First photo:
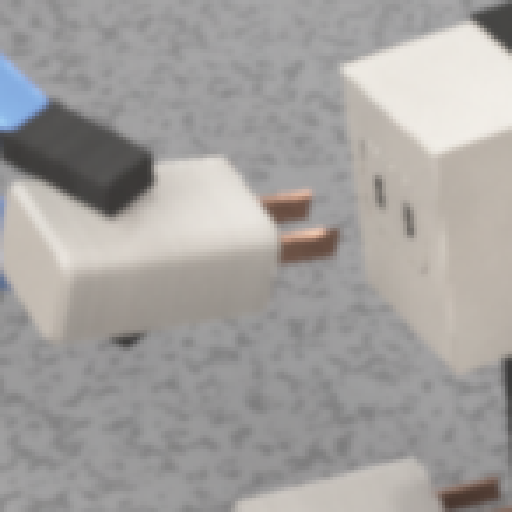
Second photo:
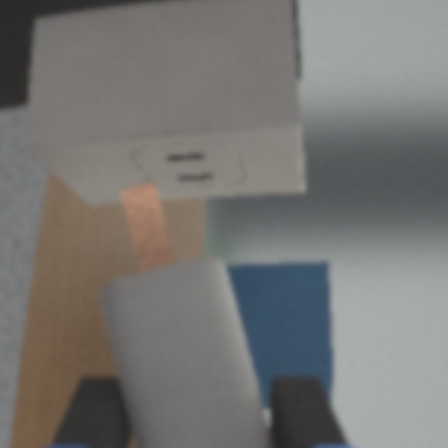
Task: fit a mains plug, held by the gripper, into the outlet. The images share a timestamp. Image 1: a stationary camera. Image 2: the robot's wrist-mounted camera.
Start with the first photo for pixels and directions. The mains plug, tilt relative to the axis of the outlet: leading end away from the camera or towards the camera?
away
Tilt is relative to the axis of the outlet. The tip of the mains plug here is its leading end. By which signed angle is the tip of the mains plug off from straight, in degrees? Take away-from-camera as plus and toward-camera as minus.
+9°
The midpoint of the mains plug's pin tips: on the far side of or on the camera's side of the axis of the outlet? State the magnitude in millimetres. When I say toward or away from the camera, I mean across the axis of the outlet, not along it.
15 mm to the far side
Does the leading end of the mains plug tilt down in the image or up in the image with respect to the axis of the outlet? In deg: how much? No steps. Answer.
11 deg down
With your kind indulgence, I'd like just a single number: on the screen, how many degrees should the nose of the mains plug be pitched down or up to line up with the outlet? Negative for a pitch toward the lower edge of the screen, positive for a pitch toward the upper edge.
+11°
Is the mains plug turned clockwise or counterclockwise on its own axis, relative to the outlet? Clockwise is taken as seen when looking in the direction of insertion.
clockwise
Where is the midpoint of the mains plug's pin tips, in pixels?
[323, 223]
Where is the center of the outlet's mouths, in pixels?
[394, 206]
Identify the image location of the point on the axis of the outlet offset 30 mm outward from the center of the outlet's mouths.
[258, 255]
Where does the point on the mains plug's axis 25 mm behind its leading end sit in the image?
[212, 239]
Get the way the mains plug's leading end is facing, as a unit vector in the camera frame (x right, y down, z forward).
[0.81, -0.15, 0.57]
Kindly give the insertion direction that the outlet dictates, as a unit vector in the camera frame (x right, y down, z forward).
[0.84, -0.34, 0.42]
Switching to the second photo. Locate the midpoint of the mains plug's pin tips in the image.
[140, 197]
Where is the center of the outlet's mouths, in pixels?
[190, 167]
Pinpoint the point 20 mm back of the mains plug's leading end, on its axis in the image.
[165, 296]
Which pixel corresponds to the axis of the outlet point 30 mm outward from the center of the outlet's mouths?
[191, 308]
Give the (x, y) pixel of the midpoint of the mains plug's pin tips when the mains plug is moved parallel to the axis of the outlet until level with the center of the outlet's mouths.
[141, 148]
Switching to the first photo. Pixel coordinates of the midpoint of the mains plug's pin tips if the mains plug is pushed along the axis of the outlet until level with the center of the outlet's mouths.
[368, 207]
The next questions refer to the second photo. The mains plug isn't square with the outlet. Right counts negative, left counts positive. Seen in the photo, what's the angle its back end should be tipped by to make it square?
14°
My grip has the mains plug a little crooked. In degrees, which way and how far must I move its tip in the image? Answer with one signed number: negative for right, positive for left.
-14°
